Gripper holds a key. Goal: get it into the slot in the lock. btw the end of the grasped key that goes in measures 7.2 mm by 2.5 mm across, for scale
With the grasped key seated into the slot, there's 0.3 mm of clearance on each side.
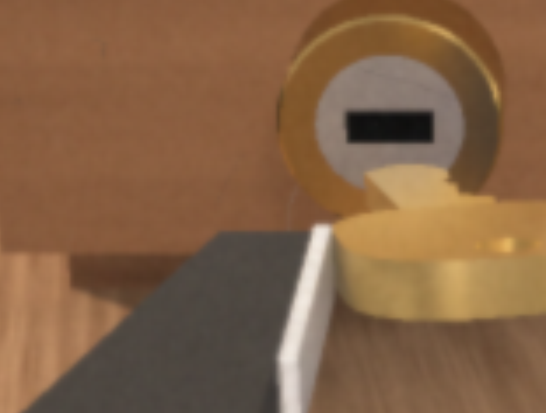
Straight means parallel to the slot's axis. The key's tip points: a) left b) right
a
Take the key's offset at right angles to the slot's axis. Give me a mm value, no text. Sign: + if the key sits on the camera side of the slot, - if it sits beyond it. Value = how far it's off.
3.1
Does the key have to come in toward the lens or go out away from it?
out
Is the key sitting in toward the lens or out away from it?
in
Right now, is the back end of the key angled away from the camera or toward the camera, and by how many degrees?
Toward the camera, 15 degrees
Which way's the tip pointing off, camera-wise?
Away from the camera.
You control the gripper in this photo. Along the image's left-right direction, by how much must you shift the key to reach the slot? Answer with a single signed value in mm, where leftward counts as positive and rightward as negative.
+2.1 mm
